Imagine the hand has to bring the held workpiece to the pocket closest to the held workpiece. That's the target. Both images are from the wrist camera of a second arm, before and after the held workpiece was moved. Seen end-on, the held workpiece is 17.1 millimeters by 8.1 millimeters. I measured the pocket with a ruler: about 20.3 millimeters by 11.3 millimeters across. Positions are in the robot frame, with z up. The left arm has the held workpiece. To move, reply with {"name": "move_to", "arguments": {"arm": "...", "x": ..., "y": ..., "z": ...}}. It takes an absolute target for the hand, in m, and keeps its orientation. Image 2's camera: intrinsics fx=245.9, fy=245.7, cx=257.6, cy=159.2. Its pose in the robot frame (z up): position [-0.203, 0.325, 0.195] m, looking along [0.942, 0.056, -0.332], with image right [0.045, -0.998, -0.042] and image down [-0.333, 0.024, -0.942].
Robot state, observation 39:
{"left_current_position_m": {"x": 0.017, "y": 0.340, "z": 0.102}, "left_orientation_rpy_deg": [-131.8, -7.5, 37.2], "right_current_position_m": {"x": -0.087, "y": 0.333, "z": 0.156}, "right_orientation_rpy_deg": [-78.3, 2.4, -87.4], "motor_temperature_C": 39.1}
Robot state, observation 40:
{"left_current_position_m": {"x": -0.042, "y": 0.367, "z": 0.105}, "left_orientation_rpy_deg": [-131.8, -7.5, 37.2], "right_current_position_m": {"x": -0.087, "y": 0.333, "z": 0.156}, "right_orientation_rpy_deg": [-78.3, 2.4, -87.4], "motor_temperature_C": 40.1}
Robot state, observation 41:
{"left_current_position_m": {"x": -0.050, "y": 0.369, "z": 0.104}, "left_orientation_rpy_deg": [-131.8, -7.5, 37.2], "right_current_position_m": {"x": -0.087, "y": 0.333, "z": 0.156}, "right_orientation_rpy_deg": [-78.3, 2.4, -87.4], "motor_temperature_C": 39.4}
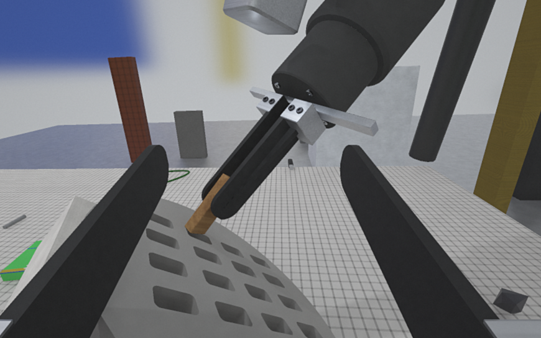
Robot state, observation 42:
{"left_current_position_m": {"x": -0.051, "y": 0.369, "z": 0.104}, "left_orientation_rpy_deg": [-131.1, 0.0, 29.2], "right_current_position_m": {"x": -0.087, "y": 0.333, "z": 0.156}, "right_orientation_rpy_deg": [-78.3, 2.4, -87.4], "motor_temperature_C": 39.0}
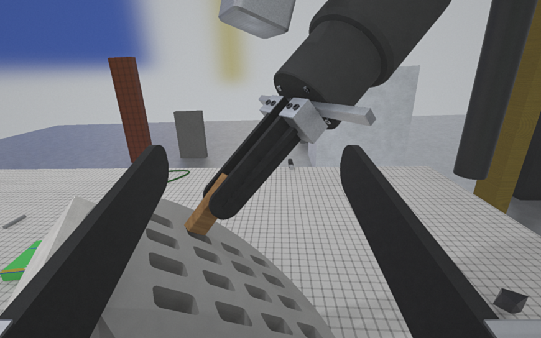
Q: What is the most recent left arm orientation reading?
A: [-131.1, 0.0, 29.2]
